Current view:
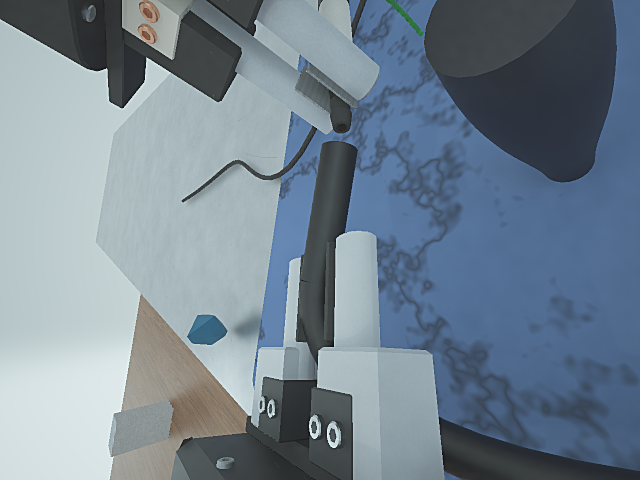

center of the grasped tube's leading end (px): (339, 147)
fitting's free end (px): (341, 127)
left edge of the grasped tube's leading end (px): (321, 145)
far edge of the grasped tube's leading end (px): (341, 153)
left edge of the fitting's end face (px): (333, 128)
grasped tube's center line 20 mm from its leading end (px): (331, 202)
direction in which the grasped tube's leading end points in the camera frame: [0.16, -0.99, 0.02]
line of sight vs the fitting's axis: 50 degrees
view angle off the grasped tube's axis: 71 degrees
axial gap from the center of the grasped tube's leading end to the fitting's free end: 10 mm
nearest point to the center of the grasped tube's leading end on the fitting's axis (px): (343, 149)
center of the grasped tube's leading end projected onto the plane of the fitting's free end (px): (338, 126)

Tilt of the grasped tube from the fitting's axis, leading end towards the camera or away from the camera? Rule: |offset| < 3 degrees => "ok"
towards

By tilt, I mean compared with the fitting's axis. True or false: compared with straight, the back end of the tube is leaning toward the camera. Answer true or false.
false

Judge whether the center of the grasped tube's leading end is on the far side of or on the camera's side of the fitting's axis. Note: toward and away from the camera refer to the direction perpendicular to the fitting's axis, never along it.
camera's side

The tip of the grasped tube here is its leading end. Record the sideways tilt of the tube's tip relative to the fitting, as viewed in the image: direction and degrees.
Right, 12°

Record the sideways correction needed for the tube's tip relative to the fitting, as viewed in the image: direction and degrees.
Left, 12°
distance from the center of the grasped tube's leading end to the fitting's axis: 2 mm
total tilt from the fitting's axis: 21 degrees
